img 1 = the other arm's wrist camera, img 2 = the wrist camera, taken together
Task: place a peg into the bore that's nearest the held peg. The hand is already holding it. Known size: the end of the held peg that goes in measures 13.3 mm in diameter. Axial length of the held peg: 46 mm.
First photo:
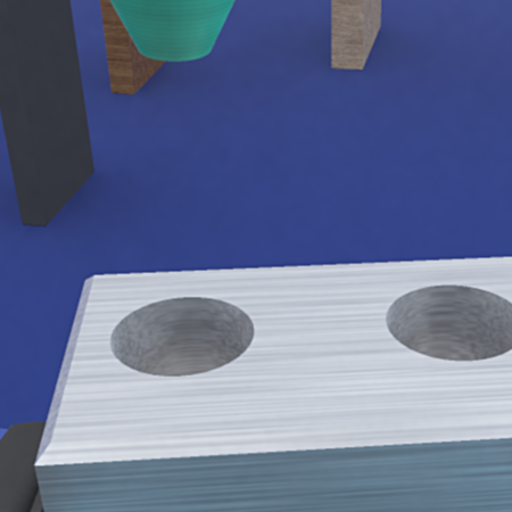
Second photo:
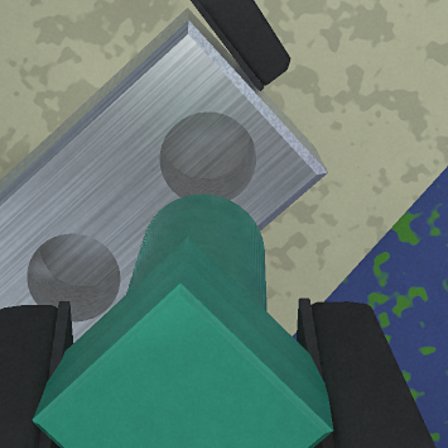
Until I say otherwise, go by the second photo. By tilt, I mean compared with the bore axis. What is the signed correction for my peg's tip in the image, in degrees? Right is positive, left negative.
-4°

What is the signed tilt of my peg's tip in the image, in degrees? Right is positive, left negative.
4°

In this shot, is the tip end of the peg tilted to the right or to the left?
It's tilted to the right.

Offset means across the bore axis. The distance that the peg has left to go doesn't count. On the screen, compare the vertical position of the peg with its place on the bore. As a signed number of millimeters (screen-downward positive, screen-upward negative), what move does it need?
-1.3 mm

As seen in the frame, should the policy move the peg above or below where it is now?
Above

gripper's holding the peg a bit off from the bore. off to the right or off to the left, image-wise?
to the left

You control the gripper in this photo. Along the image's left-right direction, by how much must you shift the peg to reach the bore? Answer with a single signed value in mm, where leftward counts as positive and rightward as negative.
-0.9 mm
